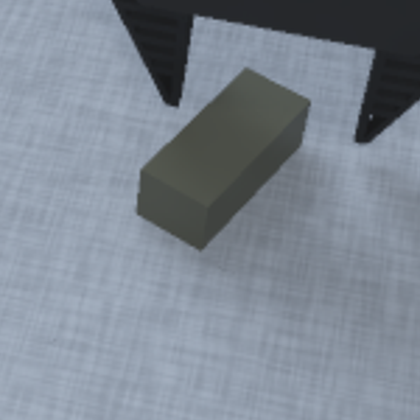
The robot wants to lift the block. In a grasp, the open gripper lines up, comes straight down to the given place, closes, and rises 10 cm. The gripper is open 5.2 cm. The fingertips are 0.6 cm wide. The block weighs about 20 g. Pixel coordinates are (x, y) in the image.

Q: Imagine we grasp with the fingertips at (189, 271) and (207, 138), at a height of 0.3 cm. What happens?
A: A finger hits the block on the way in.
